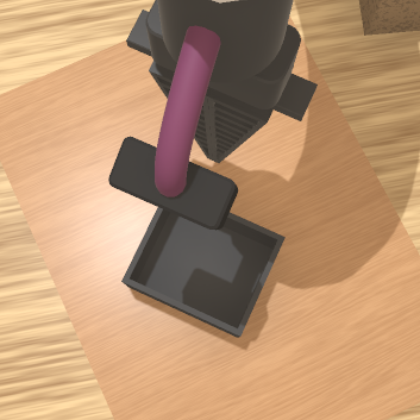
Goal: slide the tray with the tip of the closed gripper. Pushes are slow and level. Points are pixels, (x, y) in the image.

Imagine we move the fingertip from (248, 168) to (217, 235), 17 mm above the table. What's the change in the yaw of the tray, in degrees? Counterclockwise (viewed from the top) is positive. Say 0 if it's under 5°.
0
